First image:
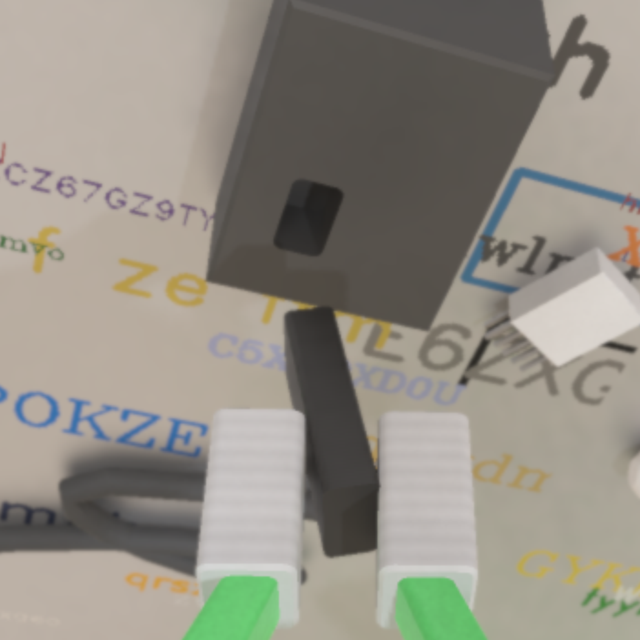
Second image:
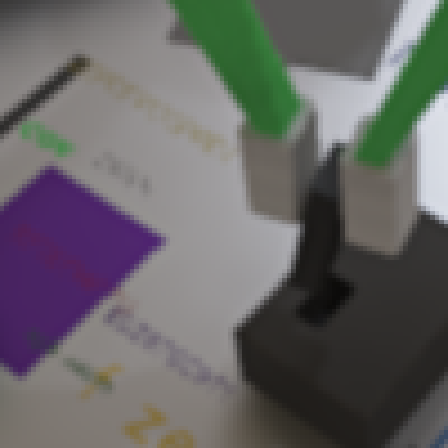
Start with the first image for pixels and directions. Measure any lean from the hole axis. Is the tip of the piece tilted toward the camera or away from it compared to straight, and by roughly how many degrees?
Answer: Away from the camera, 4°

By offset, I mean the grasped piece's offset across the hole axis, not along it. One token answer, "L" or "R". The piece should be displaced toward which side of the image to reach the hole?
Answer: L

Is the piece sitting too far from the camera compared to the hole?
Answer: Yes

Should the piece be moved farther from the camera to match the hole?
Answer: No

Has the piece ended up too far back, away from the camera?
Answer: Yes

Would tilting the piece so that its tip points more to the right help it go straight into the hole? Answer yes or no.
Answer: yes

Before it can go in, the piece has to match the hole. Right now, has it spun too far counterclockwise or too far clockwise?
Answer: counterclockwise
